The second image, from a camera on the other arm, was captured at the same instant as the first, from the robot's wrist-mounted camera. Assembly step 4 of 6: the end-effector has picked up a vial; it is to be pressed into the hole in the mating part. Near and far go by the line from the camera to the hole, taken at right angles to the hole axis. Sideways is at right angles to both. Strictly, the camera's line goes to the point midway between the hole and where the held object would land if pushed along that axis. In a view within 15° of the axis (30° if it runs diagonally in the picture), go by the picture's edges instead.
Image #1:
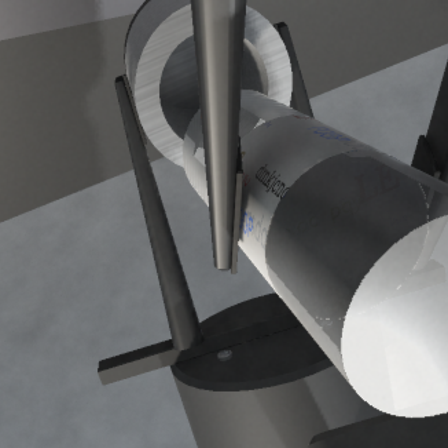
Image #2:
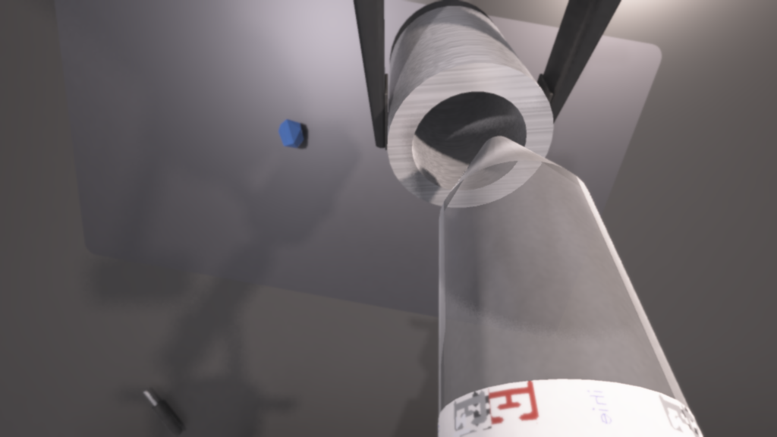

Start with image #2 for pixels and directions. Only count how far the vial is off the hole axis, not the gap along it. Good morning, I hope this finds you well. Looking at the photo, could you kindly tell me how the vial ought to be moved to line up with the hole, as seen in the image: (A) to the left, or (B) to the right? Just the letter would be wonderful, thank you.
A
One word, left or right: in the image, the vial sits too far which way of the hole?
right
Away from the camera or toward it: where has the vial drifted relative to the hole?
Toward it
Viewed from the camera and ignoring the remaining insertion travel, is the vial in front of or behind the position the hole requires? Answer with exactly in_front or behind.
in_front
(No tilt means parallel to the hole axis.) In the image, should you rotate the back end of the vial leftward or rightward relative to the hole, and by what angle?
Rightward, 5°
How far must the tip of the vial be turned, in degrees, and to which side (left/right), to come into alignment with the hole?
5 degrees, left
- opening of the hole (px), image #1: (214, 91)
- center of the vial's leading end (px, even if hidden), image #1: (213, 131)
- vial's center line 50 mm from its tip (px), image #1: (274, 180)
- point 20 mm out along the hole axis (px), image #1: (227, 108)
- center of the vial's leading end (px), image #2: (497, 148)
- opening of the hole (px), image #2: (468, 146)
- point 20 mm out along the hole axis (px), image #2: (482, 193)
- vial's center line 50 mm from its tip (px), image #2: (542, 366)
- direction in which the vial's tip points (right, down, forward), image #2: [0.10, -0.69, 0.72]
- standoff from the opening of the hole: 12 mm
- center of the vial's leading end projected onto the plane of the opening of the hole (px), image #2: (487, 123)
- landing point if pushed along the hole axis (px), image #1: (207, 120)
